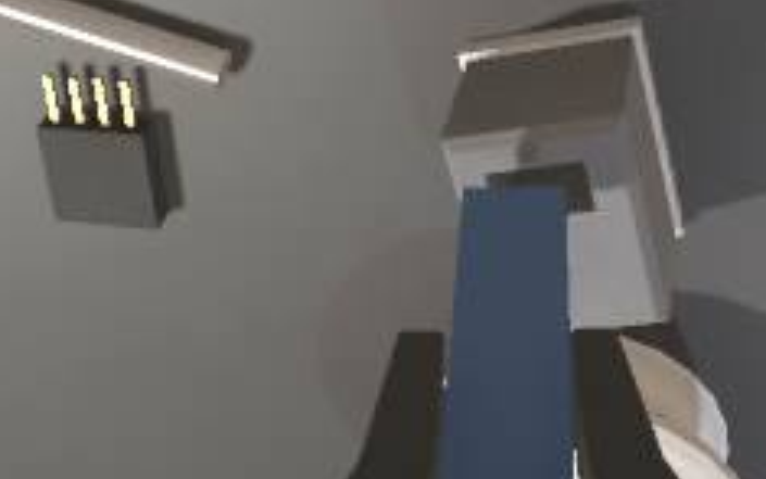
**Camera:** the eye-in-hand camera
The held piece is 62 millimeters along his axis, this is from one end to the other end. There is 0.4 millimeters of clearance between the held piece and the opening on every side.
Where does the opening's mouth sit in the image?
(540, 192)

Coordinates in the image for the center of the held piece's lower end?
(514, 207)

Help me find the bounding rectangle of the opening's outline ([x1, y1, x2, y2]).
[484, 160, 596, 223]

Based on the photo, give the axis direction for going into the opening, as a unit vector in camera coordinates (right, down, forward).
[0.14, -0.53, 0.83]

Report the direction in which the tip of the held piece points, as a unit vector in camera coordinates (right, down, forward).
[0.02, -0.54, 0.84]

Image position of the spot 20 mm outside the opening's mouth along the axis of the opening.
(523, 276)

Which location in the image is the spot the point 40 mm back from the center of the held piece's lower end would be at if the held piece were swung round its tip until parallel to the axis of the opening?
(469, 402)

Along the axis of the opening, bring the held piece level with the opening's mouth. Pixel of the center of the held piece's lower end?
(522, 176)

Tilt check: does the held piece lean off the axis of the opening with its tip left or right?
left

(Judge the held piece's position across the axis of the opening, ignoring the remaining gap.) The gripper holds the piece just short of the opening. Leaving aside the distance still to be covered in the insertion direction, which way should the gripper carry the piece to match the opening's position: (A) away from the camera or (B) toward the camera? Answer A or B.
A

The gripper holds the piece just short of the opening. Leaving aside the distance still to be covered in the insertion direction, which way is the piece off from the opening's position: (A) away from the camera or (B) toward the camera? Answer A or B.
B

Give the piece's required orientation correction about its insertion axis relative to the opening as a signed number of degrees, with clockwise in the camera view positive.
-13°

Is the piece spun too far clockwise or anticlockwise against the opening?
clockwise

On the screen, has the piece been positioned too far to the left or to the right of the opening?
It has been positioned too far to the left.
